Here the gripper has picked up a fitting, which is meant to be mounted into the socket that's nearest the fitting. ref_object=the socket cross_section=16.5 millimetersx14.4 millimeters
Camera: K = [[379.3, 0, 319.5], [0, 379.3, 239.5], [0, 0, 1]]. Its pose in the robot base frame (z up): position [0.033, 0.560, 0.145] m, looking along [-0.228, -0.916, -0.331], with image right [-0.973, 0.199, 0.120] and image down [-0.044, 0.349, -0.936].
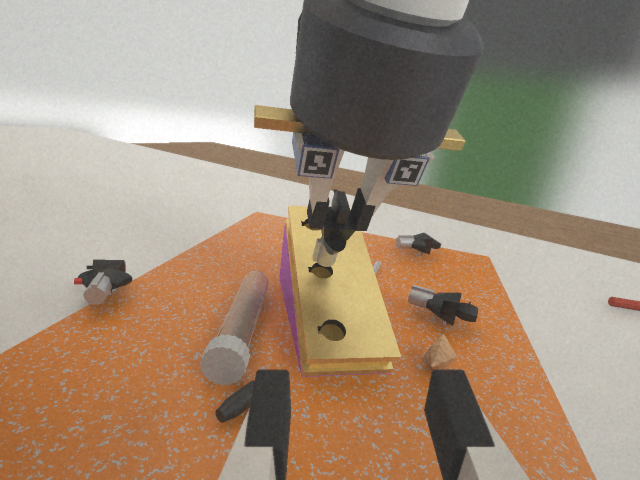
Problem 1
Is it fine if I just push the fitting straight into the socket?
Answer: Yes. It's lined up and straight, so slide it straight in.
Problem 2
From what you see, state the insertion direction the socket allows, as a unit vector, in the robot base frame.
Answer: [0.00, -0.39, -0.92]
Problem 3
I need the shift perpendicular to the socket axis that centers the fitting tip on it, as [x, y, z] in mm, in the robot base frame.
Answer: [0.0, 0.0, 0.0]
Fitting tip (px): [325, 259]
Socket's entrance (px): [322, 270]
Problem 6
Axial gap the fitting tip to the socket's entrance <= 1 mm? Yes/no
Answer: No
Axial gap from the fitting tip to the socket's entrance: 9.9 mm
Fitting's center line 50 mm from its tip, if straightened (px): [342, 198]
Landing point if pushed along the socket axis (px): [322, 270]
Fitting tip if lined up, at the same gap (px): [325, 259]
